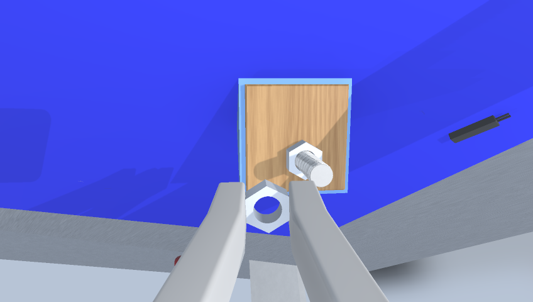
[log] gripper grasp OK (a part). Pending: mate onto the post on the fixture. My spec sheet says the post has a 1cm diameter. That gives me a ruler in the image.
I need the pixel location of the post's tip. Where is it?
(321, 175)
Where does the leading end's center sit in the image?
(266, 201)
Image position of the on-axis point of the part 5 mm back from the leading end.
(267, 206)
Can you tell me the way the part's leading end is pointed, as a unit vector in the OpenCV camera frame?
[-0.07, -0.23, 0.97]
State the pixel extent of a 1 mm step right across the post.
2.4
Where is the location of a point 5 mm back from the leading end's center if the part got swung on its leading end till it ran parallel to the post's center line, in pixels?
(267, 205)
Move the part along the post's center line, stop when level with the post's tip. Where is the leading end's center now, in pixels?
(265, 199)
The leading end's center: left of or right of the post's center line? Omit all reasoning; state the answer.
Left
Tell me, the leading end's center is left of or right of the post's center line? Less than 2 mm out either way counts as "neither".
Left
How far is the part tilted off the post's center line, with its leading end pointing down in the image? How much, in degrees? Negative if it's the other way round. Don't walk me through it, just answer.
-3
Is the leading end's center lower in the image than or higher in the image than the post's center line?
Lower
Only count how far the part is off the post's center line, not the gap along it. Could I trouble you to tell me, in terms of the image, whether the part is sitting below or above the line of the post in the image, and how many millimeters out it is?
Below, 9.0 mm
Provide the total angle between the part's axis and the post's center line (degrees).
4
